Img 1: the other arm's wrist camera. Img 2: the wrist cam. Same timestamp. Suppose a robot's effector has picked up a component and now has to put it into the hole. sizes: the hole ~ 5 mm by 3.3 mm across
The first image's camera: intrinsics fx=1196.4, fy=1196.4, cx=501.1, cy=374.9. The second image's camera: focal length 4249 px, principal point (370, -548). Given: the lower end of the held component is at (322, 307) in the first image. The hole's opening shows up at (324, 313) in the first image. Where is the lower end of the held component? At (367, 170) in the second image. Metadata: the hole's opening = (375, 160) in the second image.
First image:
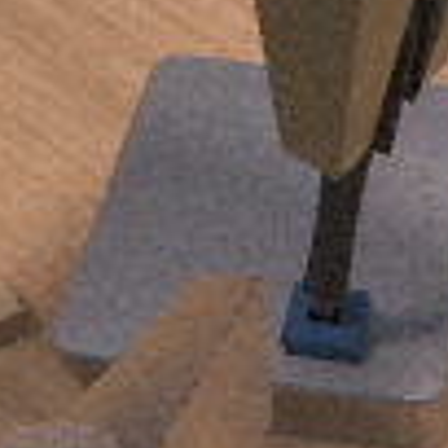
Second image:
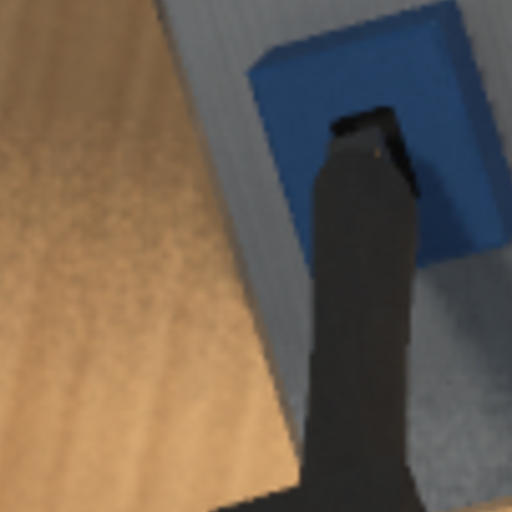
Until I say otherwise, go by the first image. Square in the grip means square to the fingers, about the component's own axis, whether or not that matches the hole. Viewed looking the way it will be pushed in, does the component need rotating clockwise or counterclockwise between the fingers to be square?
clockwise
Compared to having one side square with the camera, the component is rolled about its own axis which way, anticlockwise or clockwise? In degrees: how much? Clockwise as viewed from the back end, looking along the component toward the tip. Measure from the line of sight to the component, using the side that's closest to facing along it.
Unclear from this view: somewhere between 35.0° clockwise and 8.0° anticlockwise. A closer look or another angle would help.
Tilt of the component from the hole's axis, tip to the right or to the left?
left
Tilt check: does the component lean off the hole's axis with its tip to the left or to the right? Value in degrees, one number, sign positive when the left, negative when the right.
13.6
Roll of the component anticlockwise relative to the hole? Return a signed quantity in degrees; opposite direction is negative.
0.0
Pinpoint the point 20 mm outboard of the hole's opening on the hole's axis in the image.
(304, 241)
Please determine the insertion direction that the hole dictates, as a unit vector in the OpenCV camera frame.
[0.01, 0.46, 0.89]
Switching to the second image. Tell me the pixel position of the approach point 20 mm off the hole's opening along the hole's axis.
(295, 268)
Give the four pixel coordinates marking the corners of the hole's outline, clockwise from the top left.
(329, 121), (391, 104), (421, 198), (358, 215)
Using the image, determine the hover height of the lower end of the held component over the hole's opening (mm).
2.0 mm
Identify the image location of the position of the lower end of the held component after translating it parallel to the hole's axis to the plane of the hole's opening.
(374, 160)
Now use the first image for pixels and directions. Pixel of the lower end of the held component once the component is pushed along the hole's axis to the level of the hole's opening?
(323, 313)
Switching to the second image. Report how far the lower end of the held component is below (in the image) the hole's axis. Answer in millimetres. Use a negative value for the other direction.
0.0
